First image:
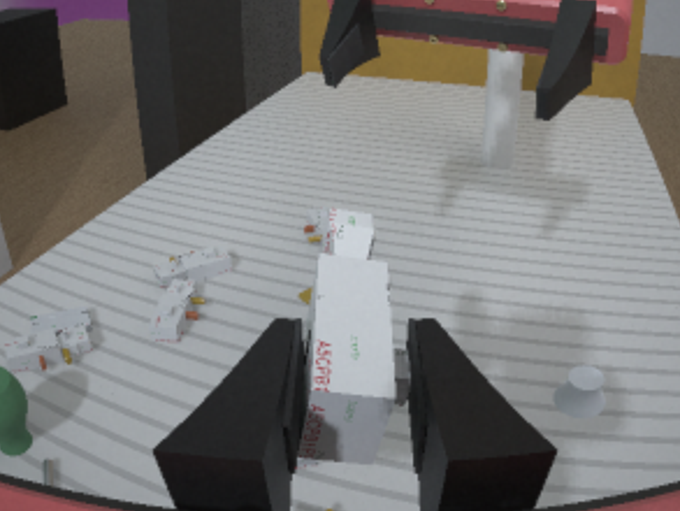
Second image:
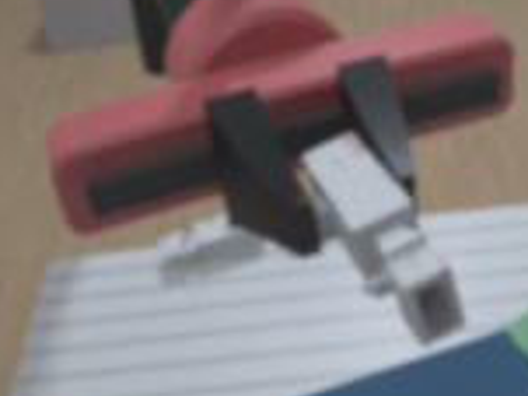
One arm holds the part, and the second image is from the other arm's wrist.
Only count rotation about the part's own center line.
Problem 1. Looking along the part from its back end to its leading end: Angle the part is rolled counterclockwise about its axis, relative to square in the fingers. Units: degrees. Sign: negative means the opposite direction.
-10
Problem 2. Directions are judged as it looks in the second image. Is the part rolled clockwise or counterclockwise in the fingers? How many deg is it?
counterclockwise, 10°
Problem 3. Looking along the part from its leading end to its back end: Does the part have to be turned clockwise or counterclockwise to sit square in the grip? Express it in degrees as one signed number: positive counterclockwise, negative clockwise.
-10
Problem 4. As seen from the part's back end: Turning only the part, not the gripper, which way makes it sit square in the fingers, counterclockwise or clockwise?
counterclockwise
